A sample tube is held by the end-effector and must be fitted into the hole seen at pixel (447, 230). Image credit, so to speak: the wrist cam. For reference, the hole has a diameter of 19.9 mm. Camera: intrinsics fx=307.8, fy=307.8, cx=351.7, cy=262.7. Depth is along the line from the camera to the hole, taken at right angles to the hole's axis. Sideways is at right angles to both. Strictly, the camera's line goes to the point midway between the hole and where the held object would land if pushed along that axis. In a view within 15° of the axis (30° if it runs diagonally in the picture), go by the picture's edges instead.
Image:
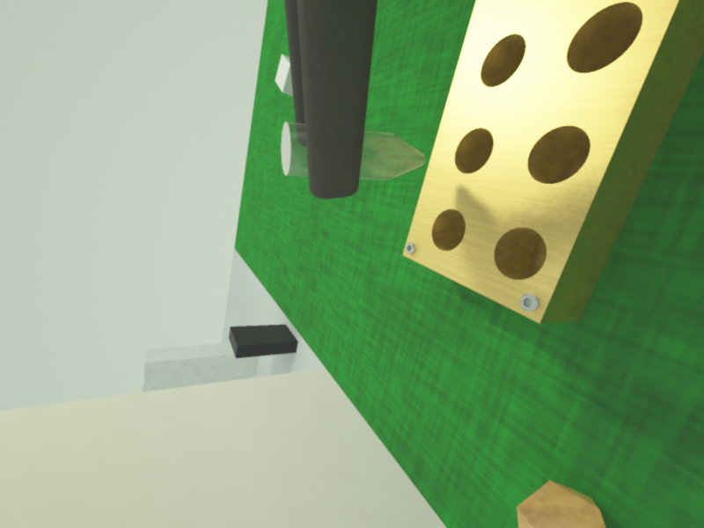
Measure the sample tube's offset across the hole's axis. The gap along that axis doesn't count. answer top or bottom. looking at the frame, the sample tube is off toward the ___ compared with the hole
top

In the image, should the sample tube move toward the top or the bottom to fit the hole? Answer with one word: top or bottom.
bottom

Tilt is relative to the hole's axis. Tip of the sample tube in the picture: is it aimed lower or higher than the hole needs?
higher

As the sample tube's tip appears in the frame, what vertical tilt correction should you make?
Tip tilted down

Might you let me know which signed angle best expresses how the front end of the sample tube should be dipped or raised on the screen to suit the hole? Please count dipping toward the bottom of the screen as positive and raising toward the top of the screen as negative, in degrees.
+11°

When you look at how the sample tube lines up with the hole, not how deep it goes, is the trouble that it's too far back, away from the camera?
Yes

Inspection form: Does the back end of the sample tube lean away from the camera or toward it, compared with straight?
The back end leans 7° away from the camera.
